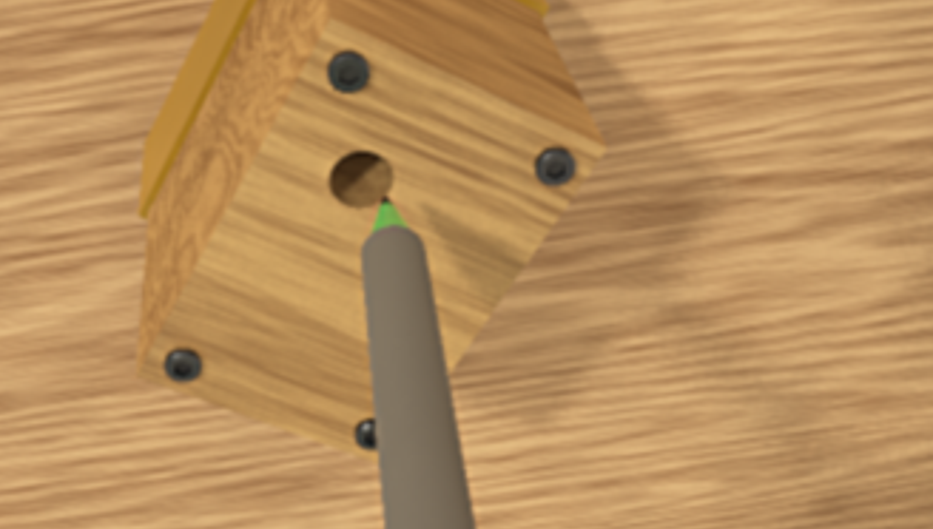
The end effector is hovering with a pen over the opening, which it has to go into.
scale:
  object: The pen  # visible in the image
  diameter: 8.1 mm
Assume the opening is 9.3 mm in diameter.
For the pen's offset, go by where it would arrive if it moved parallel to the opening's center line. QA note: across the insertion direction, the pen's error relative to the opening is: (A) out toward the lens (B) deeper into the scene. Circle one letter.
A

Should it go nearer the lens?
No

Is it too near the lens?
Yes

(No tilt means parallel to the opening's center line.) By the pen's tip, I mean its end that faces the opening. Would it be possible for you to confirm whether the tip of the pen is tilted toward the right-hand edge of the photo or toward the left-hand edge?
It is tilted toward the right-hand edge.

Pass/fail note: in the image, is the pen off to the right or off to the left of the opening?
Off to the right

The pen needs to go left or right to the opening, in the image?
Left

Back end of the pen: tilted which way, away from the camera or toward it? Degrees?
Toward the camera, 5.6°

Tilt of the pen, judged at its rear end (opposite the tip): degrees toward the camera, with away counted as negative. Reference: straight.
5.6°
